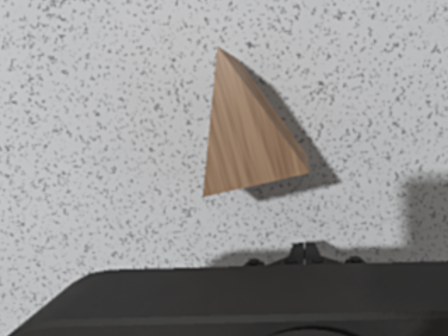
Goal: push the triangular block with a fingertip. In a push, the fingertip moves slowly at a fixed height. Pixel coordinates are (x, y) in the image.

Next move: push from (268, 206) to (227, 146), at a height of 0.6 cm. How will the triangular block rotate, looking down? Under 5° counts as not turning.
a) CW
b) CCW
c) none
a

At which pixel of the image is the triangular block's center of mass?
(251, 135)

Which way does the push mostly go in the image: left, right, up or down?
up
